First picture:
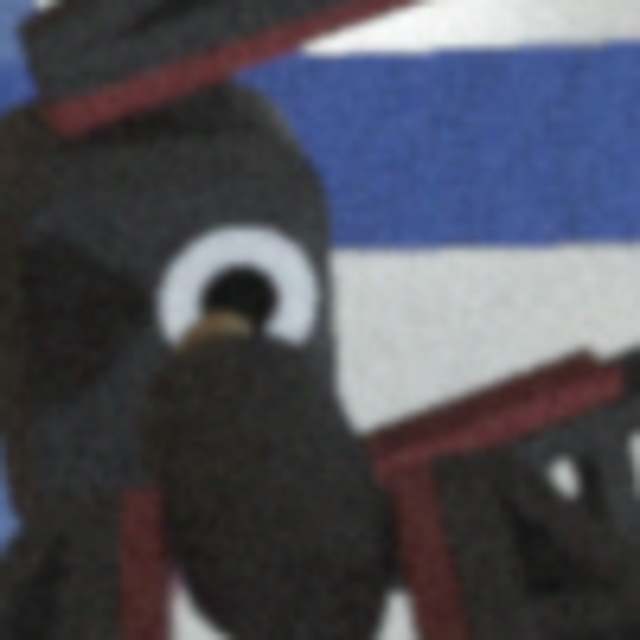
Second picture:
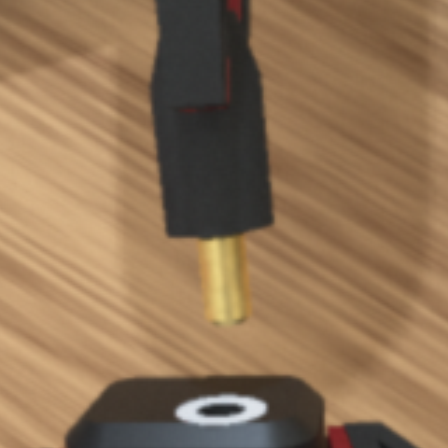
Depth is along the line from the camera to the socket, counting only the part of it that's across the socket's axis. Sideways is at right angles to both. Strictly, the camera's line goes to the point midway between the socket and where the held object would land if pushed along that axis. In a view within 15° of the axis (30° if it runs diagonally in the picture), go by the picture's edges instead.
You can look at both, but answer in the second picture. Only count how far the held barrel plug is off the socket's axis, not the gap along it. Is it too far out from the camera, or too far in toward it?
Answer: Too far out from the camera, 3.0 mm.
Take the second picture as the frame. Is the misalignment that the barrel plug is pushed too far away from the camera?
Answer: Yes
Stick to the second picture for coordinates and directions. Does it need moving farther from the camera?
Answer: No.
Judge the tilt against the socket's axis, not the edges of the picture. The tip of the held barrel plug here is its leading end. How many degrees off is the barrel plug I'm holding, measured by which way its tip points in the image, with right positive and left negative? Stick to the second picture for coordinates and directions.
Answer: 3°
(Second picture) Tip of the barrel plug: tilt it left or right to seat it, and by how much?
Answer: Left by 3°
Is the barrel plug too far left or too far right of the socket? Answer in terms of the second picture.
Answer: right
